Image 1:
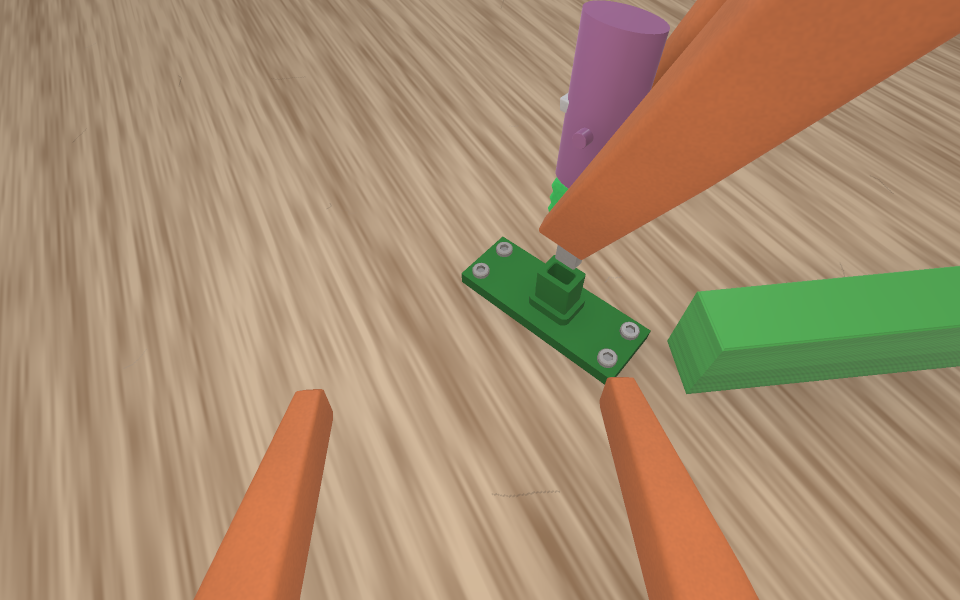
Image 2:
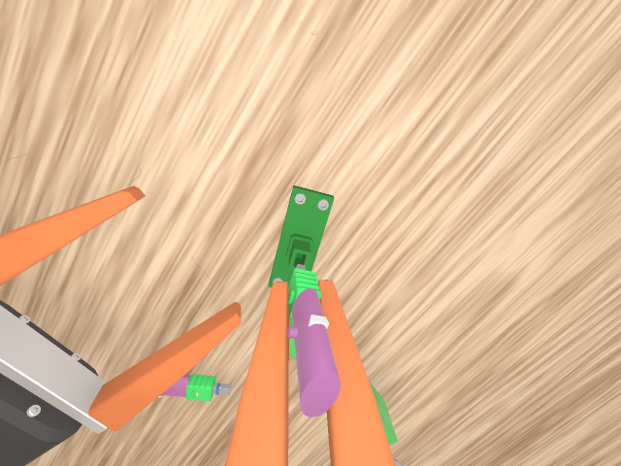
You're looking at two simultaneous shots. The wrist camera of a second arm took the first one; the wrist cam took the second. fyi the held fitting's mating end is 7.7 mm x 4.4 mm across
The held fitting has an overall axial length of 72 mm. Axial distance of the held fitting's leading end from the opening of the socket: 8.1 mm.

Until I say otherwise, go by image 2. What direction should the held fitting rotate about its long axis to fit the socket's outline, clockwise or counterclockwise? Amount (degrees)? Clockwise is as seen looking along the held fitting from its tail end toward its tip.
1 degree counterclockwise

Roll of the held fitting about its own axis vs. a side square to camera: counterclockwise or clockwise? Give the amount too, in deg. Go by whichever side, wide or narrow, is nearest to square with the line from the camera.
24 degrees clockwise

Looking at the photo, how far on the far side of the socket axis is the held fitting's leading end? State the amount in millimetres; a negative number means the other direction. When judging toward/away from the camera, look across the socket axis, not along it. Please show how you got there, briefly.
Image 2: tip at (299, 270), socket at (299, 261)
Image 1: tip at (568, 260), socket at (561, 273)
Let g be the gap along the axis, d the offset away from image 2's camera, and s the offset to the right in image 2
s ≈ -0.4 mm
In image 2 it looks 5.0 mm out along the axis: 0.46 g + 0.89 d = 5.0
In image 1 it looks 4.3 mm out along the axis: 0.61 g - 0.17 d + 0.77 s = 4.3
Solving: g = 8.0 mm, d = 1.5 mm
Final answer: 1.5

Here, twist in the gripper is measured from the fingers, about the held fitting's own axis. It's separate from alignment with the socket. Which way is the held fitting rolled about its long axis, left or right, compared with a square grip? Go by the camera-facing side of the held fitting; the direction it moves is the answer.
right

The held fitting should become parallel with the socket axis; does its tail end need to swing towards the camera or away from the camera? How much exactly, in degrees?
1 degree towards

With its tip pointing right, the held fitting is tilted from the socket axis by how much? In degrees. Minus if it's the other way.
-4
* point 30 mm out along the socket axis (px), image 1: (572, 209)
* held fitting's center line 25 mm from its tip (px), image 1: (581, 200)
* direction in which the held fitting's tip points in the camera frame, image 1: [0.00, 0.60, 0.80]
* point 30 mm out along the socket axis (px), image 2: (300, 290)
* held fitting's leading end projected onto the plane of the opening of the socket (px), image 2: (299, 263)
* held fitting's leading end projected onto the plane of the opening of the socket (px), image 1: (565, 275)

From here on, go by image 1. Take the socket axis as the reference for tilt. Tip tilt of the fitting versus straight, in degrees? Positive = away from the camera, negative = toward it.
-4°

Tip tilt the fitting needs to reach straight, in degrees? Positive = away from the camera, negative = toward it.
+4°
